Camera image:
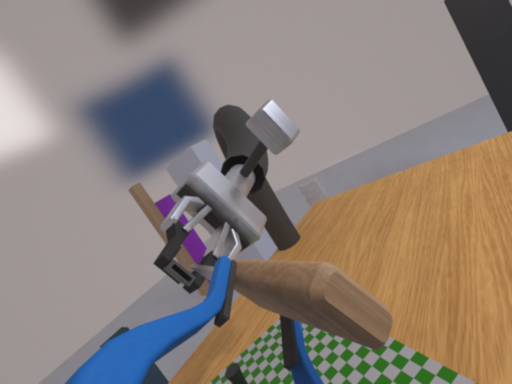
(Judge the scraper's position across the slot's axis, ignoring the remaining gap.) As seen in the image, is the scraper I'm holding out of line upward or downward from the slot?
upward

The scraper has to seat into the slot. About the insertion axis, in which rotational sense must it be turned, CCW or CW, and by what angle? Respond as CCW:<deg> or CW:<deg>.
CW:6

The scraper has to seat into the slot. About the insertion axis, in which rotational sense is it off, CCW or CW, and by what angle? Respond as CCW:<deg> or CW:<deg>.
CCW:6
